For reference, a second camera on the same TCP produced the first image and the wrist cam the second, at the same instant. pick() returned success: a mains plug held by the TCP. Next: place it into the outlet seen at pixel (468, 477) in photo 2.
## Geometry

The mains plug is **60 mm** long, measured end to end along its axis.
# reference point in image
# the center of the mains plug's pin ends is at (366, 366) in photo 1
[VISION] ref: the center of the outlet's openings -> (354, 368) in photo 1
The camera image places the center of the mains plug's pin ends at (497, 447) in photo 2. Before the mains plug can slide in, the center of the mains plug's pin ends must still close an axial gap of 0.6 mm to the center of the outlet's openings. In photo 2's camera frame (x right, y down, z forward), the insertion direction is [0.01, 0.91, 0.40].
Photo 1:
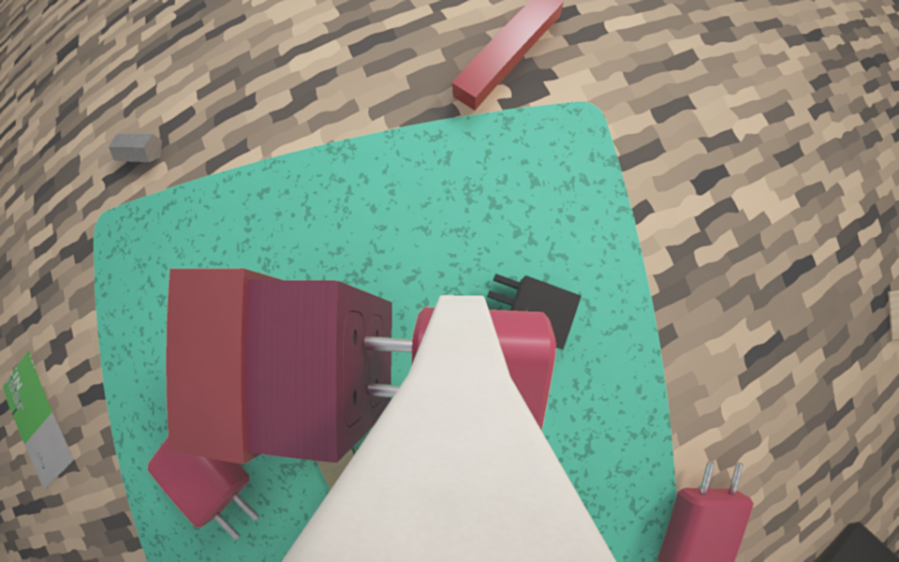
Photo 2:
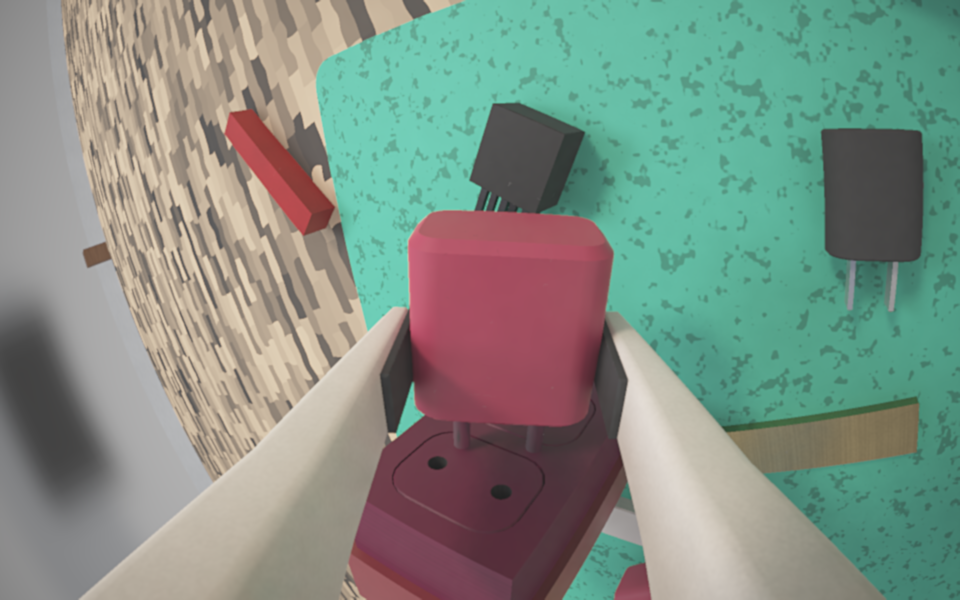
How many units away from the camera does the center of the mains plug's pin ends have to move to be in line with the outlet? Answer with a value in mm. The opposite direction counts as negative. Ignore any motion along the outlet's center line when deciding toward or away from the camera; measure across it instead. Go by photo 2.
-10.8
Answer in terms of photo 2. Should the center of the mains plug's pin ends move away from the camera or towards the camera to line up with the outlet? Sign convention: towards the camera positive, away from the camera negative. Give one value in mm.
10.8
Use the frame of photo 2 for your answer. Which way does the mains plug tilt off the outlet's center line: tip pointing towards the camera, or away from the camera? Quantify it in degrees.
1.2 degrees away
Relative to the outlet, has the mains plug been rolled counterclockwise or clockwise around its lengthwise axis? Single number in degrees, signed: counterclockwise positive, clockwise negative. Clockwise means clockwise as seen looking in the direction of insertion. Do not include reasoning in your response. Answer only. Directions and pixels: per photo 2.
29.3
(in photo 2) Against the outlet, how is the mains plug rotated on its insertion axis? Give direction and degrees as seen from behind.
Anticlockwise 29.3°
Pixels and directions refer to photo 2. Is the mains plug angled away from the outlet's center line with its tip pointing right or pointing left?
Left
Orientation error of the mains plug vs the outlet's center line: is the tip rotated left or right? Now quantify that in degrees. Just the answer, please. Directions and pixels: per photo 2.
2.0 degrees left
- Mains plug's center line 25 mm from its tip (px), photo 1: (439, 371)
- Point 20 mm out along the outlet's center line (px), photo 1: (419, 370)
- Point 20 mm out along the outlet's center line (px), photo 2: (466, 415)
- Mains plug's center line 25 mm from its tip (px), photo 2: (503, 369)
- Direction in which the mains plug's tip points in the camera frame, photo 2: [-0.03, 0.91, 0.42]
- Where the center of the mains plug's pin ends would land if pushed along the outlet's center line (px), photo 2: (497, 448)
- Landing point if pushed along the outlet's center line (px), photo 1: (364, 366)
